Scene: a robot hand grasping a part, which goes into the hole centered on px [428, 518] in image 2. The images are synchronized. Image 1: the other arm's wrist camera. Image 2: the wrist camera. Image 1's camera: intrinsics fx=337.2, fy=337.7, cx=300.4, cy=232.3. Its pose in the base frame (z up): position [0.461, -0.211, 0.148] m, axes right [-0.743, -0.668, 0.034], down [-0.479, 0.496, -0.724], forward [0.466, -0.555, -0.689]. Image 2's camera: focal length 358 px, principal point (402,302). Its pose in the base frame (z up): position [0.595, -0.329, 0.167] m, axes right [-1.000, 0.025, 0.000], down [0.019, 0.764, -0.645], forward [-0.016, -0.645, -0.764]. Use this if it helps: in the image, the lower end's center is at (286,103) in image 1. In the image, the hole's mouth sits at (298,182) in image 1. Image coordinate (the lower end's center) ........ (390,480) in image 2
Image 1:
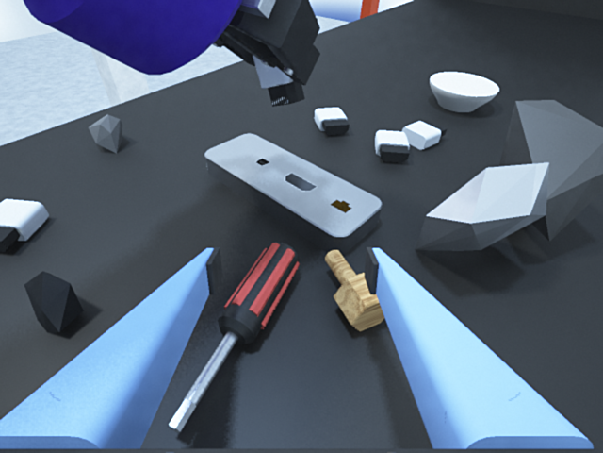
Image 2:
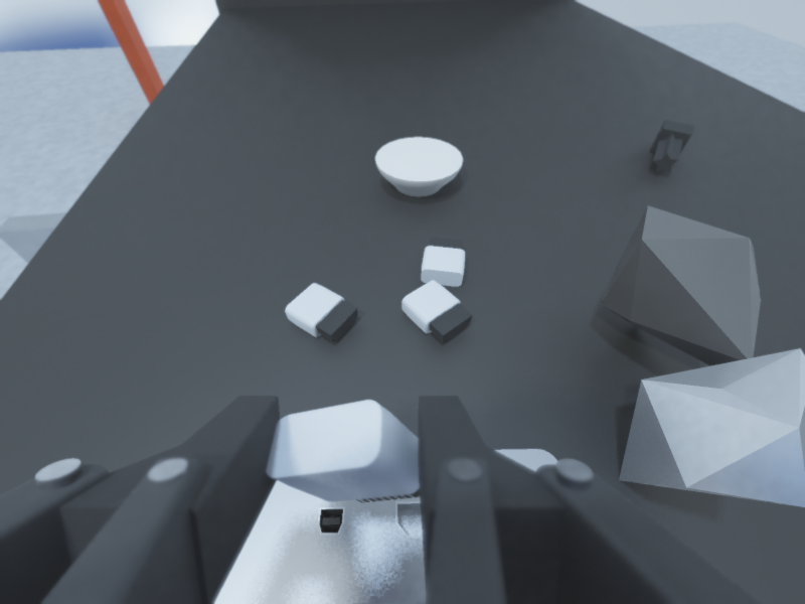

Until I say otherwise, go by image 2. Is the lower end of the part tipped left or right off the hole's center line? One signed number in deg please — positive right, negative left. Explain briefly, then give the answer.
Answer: Lower end at (390,480)
30 mm back along its center line: (329,443)
If it were straight, that would be at (386,439)
The difference has a component of 57.8 px left
At about 4.99 px/mm, that's 57.8 / 4.99 = 11.6 mm
Its tail end leans asin(11.6 / 30) = 23° that way, so its lower end points right
Final answer: +23

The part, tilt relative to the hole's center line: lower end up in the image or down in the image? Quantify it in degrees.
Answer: 0 degrees

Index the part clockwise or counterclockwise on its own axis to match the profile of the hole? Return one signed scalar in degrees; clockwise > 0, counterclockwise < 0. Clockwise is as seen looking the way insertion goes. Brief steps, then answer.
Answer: Across its lower end, its midline runs from (389,500) to (390,461)
Matched to the hole, that would run from (390,500) to (390,461)
So it's rolled about 1° clockwise
Final answer: -1

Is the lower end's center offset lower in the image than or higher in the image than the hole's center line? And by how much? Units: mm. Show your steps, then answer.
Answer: Lower end at (390,480), hole at (428,518)
Gap along the axis ≈ 50.0 mm
Pushed straight in, it lands at (393,516)
Its miss has a component of 2.5 px up in the image
Scale that way ≈ 3.14 px/mm
Offset = 2.5 / 3.14 = 0.8 mm
Final answer: 0.8 mm higher

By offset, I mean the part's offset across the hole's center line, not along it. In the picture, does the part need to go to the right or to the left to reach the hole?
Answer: It needs to go to the right.

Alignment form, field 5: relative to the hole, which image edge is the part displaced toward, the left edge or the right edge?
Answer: Left edge
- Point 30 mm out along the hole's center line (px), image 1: (300,142)
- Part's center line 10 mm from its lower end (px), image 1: (282,85)
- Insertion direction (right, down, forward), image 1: [-0.03, 0.72, 0.69]
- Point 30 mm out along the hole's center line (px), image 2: (434,500)
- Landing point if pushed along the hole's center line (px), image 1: (286,174)

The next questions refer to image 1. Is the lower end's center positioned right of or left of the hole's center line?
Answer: Left

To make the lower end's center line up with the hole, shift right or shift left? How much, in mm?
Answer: 8.8 mm right
